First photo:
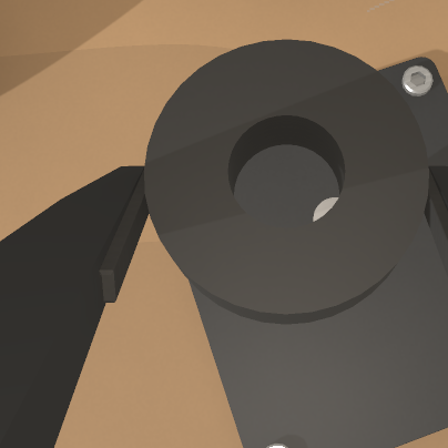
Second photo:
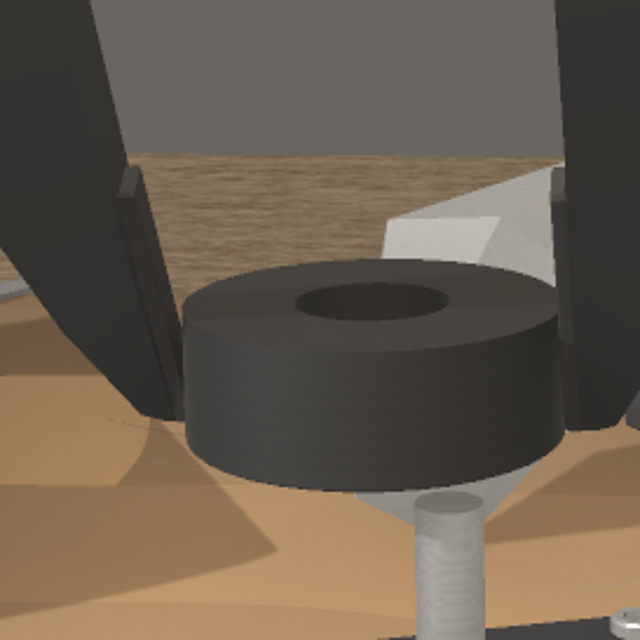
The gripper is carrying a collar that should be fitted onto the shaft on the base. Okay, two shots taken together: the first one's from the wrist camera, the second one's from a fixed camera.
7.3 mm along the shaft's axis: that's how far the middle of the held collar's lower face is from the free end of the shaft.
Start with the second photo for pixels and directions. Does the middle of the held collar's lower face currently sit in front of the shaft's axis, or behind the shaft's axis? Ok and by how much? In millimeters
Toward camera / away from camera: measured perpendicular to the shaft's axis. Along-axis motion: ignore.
3.6 mm behind
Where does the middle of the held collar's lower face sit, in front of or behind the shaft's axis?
behind
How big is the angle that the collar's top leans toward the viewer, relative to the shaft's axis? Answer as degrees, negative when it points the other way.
0
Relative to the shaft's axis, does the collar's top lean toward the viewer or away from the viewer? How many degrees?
0 degrees
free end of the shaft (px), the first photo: [335, 219]
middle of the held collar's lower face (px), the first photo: [286, 194]
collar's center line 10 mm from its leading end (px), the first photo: [286, 179]
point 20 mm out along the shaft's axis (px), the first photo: [342, 190]
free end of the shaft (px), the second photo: [448, 502]
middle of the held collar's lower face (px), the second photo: [375, 431]
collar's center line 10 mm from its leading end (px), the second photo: [373, 345]
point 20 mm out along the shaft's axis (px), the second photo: [445, 329]
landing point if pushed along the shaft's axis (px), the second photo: [376, 492]
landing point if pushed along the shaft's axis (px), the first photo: [286, 205]
